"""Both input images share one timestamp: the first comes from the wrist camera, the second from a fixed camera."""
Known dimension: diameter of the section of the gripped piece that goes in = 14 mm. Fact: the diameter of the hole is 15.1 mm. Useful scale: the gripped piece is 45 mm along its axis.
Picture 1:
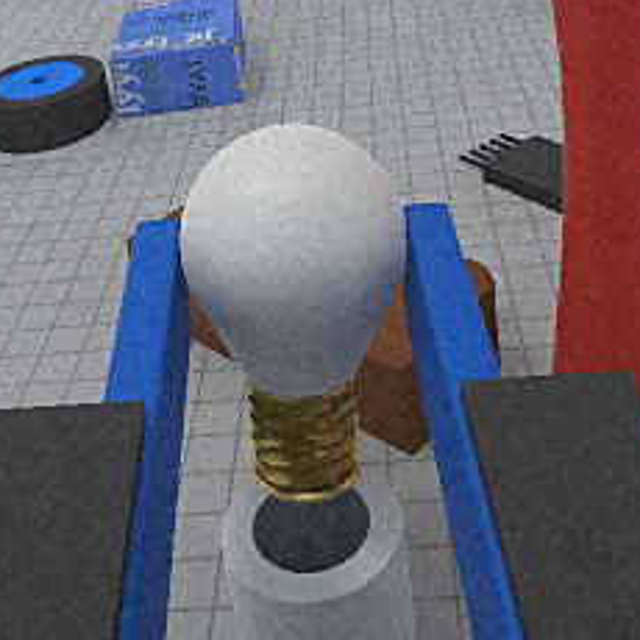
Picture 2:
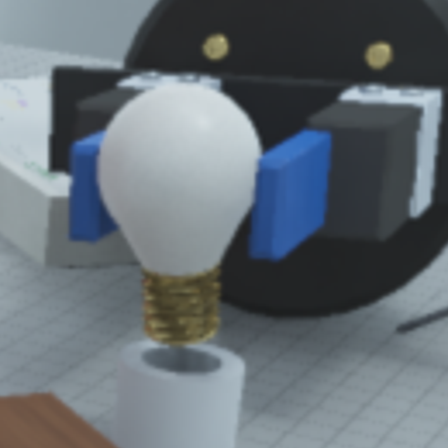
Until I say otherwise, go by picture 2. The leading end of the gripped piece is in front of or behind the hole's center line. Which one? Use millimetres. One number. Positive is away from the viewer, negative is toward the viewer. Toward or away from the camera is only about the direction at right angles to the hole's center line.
-1.8
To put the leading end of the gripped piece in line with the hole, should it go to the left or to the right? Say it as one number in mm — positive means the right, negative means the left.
0.9
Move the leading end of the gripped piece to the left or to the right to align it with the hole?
right
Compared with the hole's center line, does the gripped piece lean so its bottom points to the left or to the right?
right
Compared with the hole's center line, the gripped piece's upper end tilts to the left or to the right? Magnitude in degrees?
7° left
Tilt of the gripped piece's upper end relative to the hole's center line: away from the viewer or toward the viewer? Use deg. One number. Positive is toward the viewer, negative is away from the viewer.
8
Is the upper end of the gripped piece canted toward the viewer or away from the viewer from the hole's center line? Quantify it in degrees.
8° toward
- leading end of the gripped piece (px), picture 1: (306, 471)
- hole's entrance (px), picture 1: (310, 522)
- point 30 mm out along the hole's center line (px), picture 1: (278, 322)
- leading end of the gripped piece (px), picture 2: (180, 330)
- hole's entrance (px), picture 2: (181, 360)
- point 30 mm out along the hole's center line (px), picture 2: (201, 198)
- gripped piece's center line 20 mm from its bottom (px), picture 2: (179, 226)
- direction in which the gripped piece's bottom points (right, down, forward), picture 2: [0.08, 0.83, 0.55]
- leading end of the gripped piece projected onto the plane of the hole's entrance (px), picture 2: (176, 362)
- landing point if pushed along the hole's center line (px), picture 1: (313, 510)
